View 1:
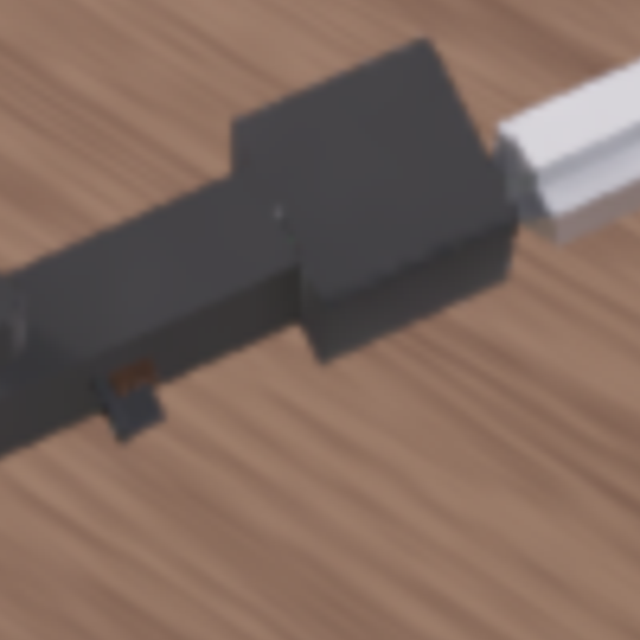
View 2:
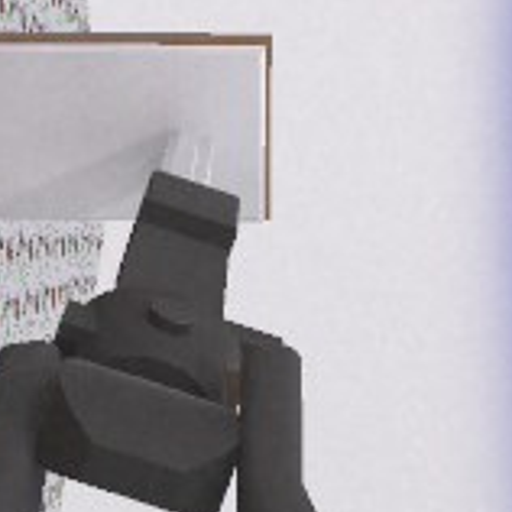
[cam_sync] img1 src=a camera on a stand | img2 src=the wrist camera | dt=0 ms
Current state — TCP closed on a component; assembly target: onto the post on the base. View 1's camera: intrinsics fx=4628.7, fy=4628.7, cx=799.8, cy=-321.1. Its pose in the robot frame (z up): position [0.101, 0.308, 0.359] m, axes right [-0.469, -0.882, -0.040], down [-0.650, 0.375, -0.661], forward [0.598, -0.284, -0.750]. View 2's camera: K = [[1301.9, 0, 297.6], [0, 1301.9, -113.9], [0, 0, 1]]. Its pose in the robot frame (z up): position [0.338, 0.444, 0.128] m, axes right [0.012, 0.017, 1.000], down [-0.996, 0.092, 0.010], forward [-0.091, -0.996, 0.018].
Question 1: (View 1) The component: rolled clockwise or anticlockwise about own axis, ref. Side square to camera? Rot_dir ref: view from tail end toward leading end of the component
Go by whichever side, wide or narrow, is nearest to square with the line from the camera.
Anticlockwise

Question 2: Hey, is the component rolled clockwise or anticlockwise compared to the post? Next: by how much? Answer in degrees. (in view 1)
Clockwise, 18.8 degrees

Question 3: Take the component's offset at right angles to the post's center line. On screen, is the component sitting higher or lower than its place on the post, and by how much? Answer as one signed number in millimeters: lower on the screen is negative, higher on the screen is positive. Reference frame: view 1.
+3.2 mm

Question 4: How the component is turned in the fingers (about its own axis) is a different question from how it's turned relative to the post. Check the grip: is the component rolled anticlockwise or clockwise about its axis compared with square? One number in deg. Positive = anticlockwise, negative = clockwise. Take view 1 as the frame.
-18.8
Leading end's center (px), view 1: [469, 158]
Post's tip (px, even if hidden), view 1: [501, 197]
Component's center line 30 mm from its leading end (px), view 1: [38, 351]
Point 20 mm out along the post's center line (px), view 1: [217, 326]
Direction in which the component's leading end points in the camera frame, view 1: [0.88, -0.38, 0.28]
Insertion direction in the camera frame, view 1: [0.88, -0.38, 0.28]
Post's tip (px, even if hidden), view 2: [170, 239]
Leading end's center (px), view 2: [182, 224]
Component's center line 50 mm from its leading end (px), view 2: [150, 381]
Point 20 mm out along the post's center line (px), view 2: [159, 292]
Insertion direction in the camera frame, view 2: [-0.02, -0.09, 1.00]
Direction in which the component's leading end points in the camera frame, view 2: [-0.02, -0.09, 1.00]
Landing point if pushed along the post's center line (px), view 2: [183, 222]
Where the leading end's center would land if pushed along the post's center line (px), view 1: [481, 152]
